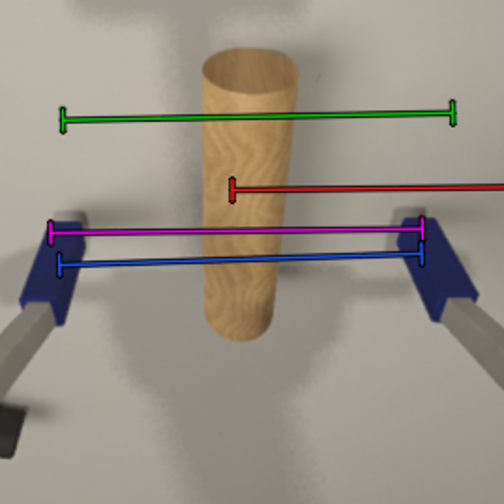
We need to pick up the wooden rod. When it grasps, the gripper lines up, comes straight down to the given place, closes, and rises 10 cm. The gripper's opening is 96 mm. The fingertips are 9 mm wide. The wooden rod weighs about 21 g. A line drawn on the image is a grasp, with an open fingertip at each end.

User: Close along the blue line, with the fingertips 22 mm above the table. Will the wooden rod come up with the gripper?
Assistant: No.
